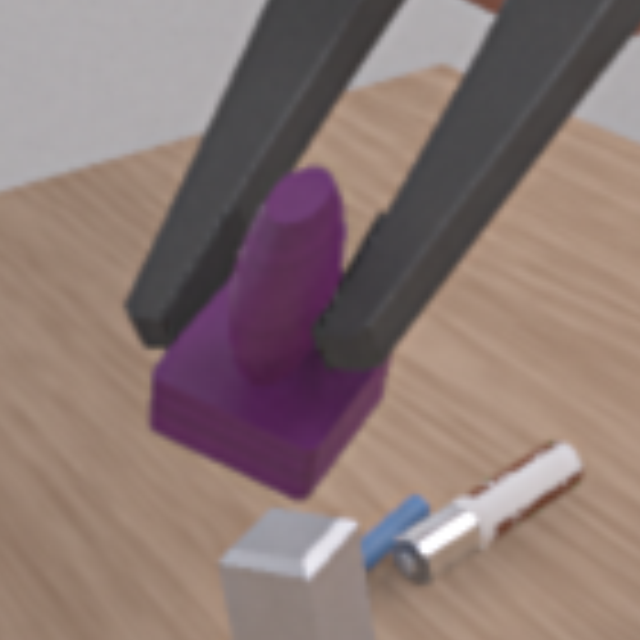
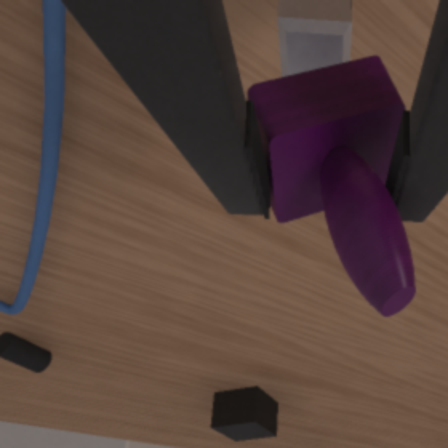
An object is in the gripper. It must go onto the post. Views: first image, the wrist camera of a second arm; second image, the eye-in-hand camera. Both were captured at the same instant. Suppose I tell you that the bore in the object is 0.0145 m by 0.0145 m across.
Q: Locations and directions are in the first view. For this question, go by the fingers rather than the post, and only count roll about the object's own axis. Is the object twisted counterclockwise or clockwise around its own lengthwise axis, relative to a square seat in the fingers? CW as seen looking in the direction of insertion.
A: clockwise

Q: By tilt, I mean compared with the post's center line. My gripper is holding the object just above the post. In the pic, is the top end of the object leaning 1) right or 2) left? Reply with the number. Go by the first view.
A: 1

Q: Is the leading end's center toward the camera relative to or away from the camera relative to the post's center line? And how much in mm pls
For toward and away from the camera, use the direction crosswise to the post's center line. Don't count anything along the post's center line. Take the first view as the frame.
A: away, 0.4 mm

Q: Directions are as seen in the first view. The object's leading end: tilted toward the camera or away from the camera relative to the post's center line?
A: away

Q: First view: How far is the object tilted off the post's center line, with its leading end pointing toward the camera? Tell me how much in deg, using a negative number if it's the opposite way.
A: -22
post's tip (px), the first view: (286, 533)
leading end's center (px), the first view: (267, 411)
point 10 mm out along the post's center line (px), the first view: (274, 466)
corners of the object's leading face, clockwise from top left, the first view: (234, 322), (387, 394), (303, 507), (142, 428)
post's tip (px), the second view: (315, 62)
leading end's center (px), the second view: (314, 123)
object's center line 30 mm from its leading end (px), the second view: (383, 270)
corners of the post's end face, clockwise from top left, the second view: (285, 31), (343, 35), (341, 90), (289, 87)
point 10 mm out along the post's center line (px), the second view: (314, 97)
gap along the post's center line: 17.8 mm
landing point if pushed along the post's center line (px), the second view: (315, 60)
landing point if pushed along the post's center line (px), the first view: (288, 531)
